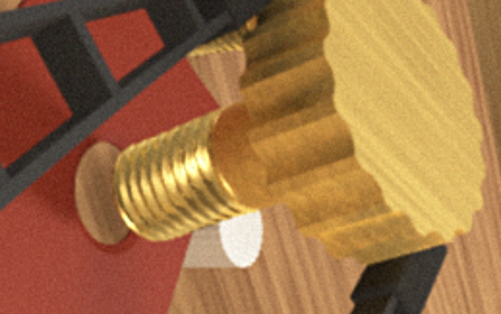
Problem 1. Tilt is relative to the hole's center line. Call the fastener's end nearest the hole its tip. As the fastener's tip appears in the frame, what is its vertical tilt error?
Tip tilted down
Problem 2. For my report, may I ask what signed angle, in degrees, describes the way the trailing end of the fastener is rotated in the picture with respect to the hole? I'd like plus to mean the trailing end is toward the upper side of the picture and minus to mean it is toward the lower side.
+12°
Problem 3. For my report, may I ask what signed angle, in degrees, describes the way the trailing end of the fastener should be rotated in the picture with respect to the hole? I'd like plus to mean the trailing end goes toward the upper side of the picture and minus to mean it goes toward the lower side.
-12°
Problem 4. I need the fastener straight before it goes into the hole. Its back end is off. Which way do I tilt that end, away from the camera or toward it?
Away from the camera.
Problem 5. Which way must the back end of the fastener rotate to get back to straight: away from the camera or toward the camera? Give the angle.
Away from the camera, 7°
